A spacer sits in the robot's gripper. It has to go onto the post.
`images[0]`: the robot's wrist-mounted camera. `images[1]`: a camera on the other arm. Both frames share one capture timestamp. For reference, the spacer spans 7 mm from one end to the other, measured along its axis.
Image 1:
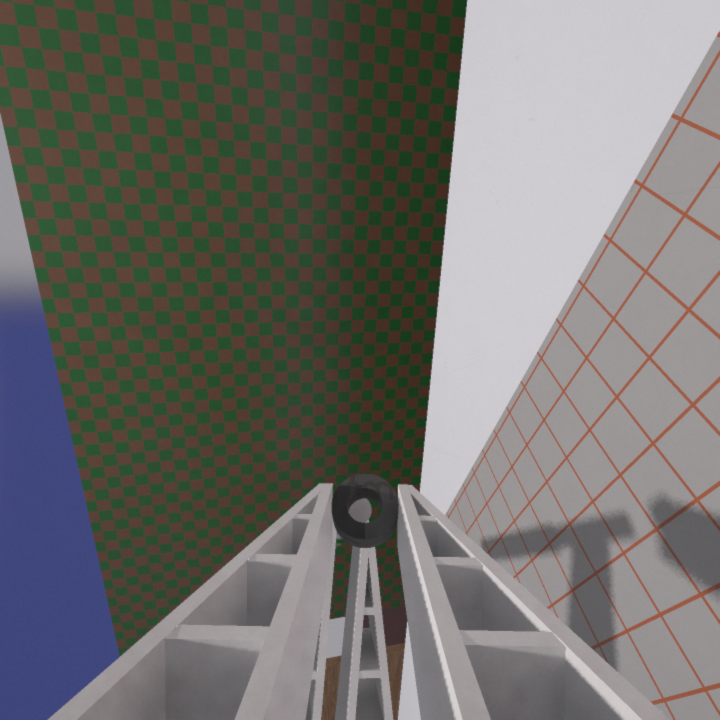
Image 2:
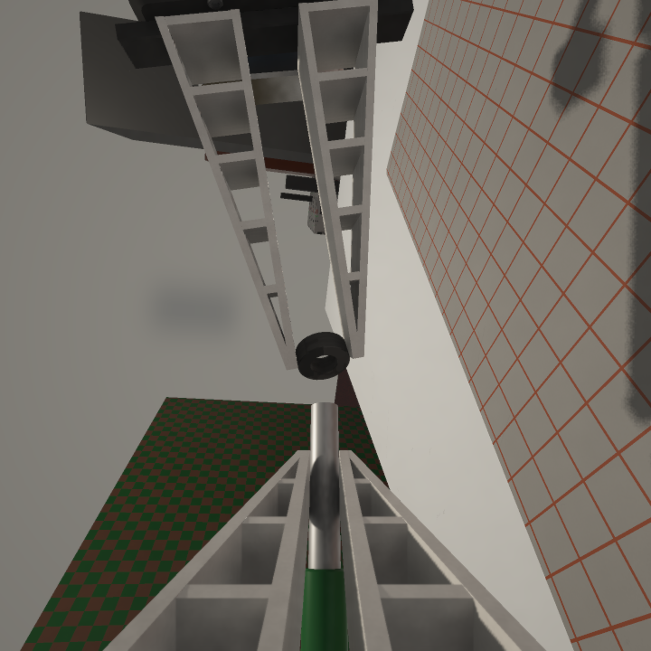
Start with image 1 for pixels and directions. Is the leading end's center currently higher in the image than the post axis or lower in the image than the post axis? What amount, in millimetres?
3.7 mm lower
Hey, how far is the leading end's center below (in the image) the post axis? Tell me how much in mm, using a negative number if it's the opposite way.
+3.7
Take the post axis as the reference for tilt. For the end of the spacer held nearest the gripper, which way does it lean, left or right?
left
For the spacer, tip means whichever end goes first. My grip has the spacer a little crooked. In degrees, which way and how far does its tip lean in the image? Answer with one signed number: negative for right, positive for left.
-11°
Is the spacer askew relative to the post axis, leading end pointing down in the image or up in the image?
down
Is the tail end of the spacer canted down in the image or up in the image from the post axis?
up
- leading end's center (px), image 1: [365, 515]
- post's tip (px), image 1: [357, 509]
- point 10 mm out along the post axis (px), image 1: [362, 504]
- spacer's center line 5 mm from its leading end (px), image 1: [365, 508]
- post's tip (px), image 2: [324, 406]
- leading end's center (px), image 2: [324, 364]
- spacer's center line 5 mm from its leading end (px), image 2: [321, 353]
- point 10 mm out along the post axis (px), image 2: [324, 379]
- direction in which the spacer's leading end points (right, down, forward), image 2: [0.19, 0.71, -0.68]
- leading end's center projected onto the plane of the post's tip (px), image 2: [324, 403]
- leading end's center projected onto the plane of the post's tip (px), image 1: [357, 521]
